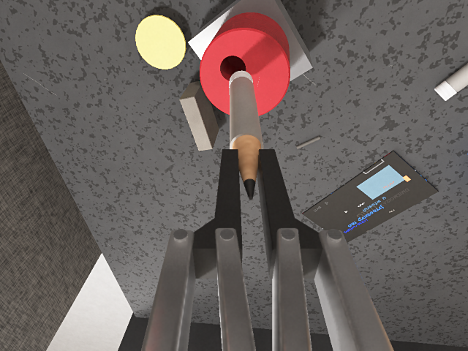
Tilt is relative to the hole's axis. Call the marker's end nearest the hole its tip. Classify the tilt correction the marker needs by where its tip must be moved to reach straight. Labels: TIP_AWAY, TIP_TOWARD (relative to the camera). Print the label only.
TIP_TOWARD
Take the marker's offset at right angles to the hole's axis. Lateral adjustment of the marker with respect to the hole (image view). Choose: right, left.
Left
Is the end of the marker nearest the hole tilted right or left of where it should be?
left
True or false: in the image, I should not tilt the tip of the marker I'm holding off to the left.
True
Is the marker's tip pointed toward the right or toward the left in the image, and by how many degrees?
Toward the left, 8°
